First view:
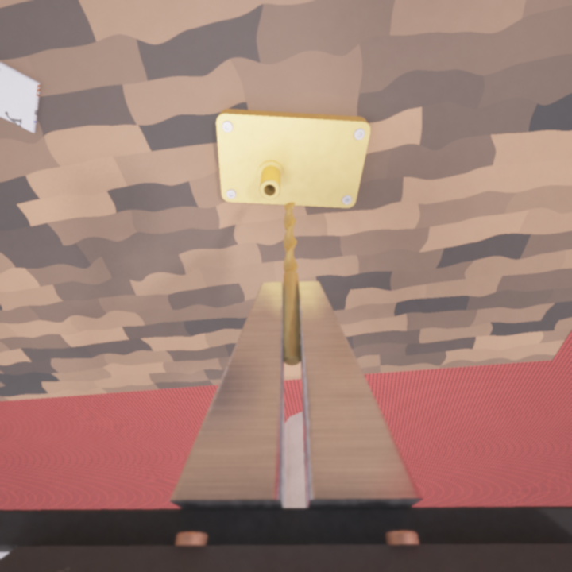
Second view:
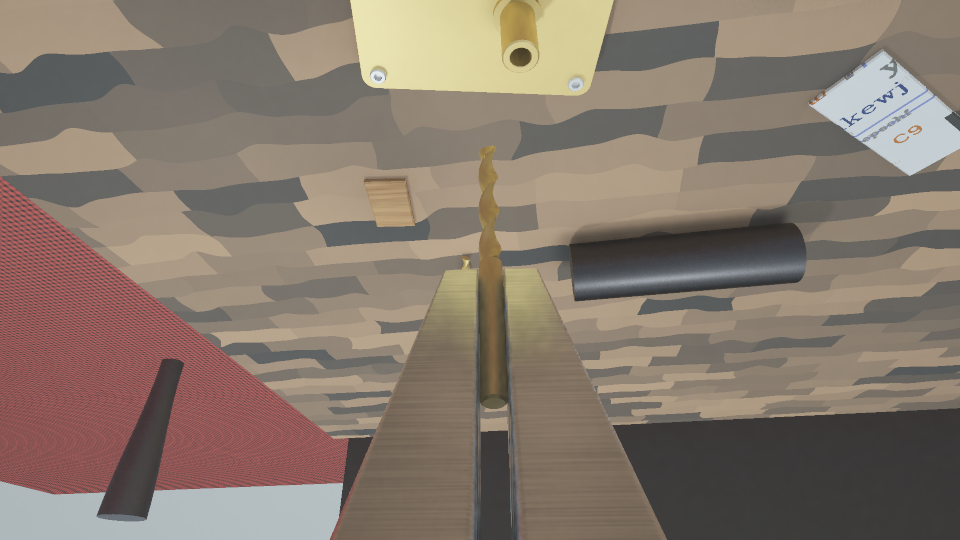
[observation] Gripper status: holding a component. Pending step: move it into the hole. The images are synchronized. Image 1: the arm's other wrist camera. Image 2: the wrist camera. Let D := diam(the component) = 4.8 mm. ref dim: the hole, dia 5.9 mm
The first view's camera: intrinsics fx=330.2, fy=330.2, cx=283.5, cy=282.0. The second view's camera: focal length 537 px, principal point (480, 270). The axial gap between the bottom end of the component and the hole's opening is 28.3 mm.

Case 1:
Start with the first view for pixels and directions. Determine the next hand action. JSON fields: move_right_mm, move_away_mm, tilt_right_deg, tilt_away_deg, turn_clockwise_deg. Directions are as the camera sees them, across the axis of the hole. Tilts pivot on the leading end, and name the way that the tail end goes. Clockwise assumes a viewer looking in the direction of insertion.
{"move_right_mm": -9.2, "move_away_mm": 7.2, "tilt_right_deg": 0, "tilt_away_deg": -8, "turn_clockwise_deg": 0}
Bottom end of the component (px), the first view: (289, 204)
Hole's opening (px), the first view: (269, 190)
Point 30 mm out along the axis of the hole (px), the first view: (267, 221)
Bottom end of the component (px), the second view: (487, 150)
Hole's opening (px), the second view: (520, 57)
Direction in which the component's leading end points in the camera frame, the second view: [-0.01, -0.75, 0.67]
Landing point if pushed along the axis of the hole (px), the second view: (485, 78)
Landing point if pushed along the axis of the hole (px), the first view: (289, 176)
